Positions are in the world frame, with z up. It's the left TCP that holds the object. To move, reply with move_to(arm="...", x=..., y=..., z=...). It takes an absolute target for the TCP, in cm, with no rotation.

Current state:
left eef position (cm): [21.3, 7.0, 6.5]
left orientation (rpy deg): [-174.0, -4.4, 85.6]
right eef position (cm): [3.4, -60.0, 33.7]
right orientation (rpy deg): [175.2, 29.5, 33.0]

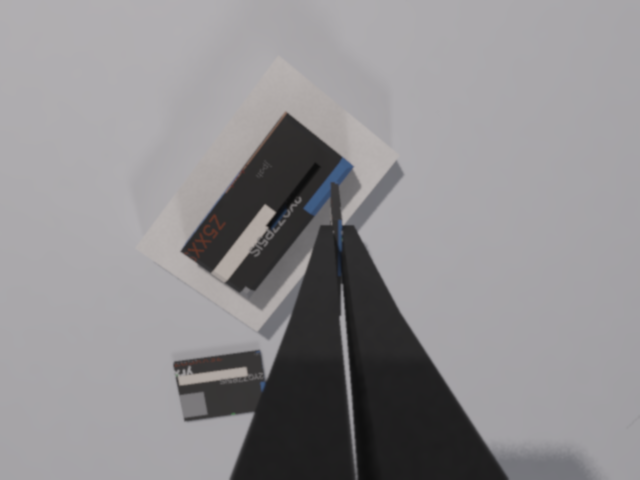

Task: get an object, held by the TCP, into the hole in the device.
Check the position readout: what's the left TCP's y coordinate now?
7.0 cm
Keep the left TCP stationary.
move_to(arm="left", x=21.3, y=7.0, z=6.5)
